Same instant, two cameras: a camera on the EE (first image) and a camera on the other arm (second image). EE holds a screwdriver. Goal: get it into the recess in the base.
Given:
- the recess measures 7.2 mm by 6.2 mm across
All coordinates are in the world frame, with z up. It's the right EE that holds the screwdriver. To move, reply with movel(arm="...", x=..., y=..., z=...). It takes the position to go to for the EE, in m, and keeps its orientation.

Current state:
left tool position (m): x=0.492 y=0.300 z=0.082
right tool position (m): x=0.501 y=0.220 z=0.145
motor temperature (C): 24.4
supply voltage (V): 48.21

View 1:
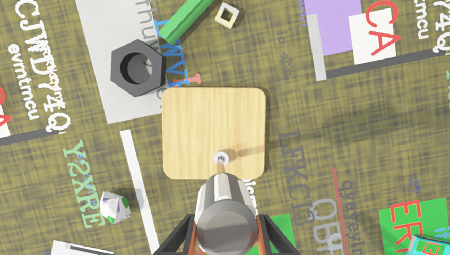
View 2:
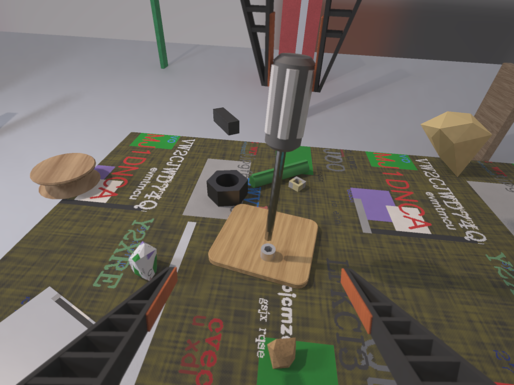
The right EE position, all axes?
x=0.501 y=0.220 z=0.145
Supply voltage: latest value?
48.21 V
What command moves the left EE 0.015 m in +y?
movel(arm="left", x=0.492, y=0.315, z=0.082)
